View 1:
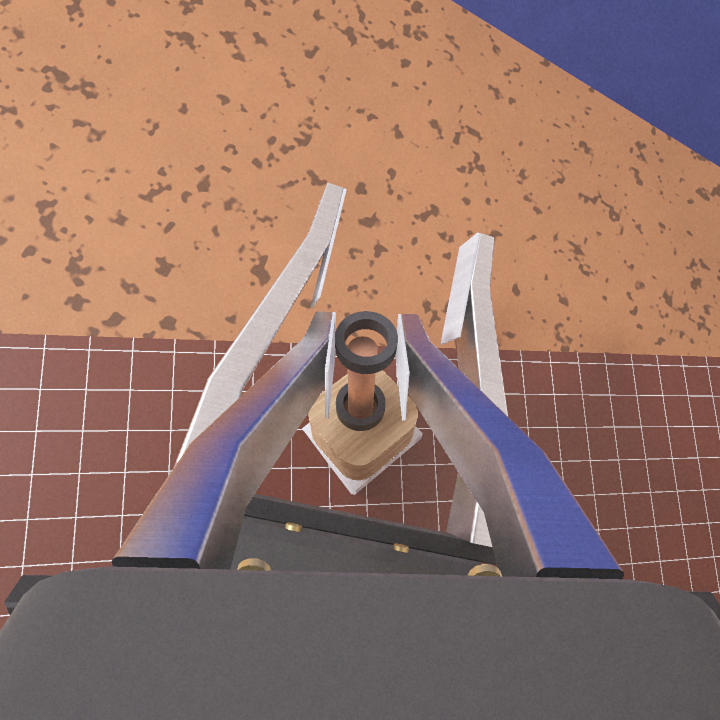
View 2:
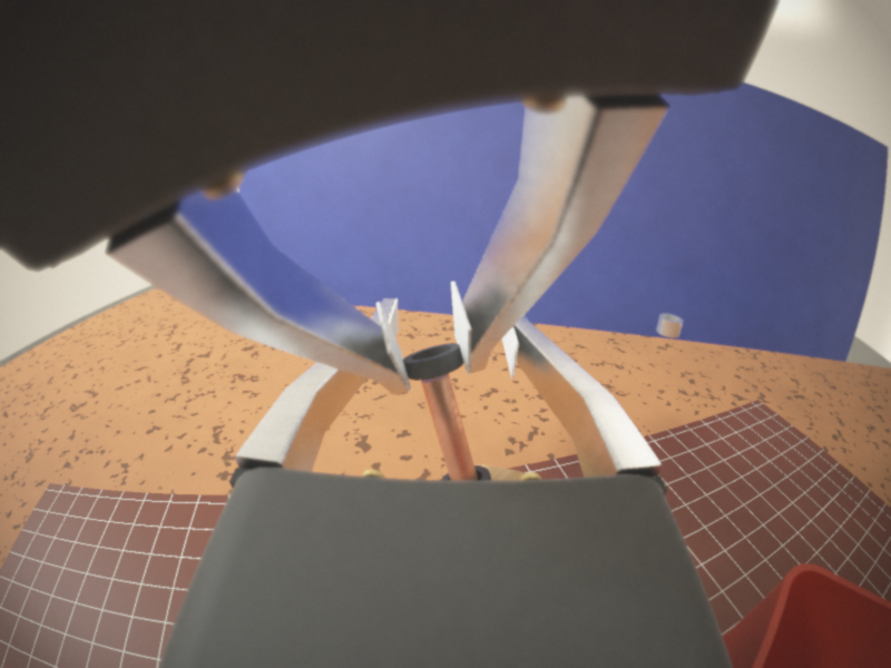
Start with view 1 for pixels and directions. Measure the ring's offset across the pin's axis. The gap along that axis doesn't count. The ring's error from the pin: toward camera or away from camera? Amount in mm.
Toward camera, 0.9 mm.

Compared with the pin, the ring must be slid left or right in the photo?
Left

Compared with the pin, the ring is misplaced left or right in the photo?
Right
